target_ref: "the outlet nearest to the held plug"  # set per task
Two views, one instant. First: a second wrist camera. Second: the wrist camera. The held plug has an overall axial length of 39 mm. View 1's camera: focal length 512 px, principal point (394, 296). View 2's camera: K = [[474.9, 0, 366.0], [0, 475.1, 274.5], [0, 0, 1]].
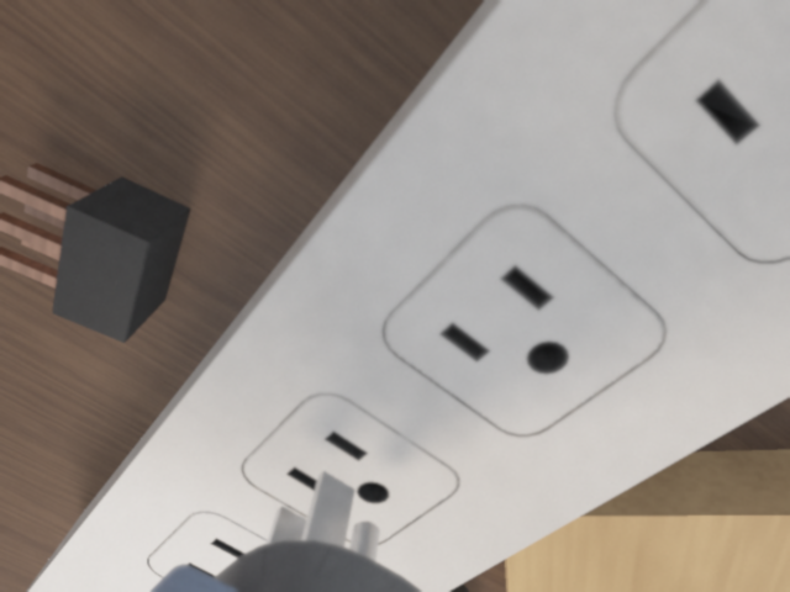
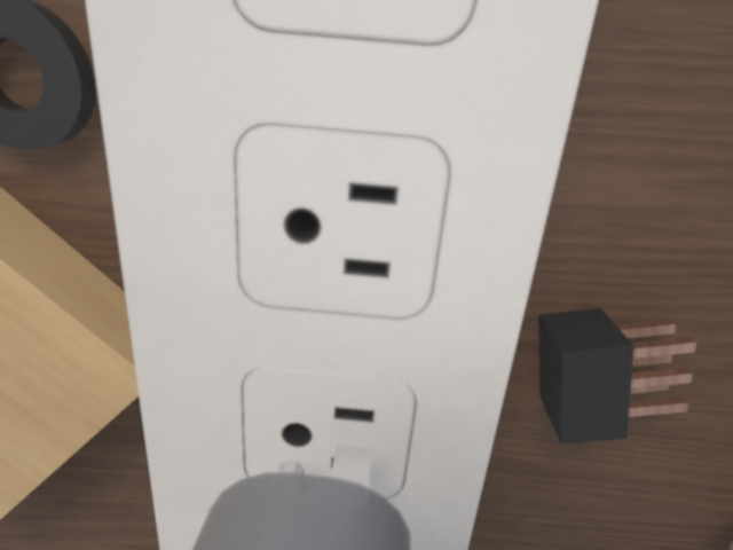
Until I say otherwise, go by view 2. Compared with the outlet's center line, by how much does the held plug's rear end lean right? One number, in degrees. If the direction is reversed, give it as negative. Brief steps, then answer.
Tip at (323, 471)
10 mm back along its center line: (314, 518)
If it were straight, that would be at (315, 519)
The difference has a component of 1.1 px left
At about 6.09 px/mm, that's 1.1 / 6.09 = 0.2 mm
Its rear end leans asin(0.2 / 10) = 1° that way, so its tip points right
Answer: -1

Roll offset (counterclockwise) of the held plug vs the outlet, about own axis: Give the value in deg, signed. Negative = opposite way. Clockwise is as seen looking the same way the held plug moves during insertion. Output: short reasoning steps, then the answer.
Across its tip, its midline runs from (279, 466) to (367, 477)
Matched to the outlet, that would run from (279, 467) to (367, 476)
So it's rolled about 0°
Answer: 0

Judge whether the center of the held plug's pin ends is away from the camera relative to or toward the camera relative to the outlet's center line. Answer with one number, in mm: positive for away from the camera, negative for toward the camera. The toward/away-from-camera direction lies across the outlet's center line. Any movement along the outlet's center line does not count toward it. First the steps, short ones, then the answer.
View 2: tip at (323, 471), outlet at (326, 437)
View 1: tip at (339, 512), outlet at (348, 477)
Let g be the gap along the axis, d the offset away from view 2's camera, and s the offset to the right in view 2
s ≈ 0.6 mm
In view 2 it looks 5.9 mm out along the axis: 0.68 g + 0.74 d = 5.9
In view 1 it looks 5.7 mm out along the axis: 0.78 g - 0.53 d - 0.34 s = 5.7
Solving: g = 8.0 mm, d = 0.6 mm
Answer: 0.6
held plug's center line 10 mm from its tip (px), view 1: (328, 568)
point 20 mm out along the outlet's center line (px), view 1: (325, 583)
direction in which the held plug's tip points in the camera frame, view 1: [0.09, -0.52, 0.85]
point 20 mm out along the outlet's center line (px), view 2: (310, 526)
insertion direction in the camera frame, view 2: [0.05, -0.39, 0.92]
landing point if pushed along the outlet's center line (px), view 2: (328, 440)
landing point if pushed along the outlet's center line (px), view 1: (348, 474)

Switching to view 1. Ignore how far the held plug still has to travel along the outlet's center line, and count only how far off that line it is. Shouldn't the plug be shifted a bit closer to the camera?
No

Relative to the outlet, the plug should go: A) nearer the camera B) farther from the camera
B
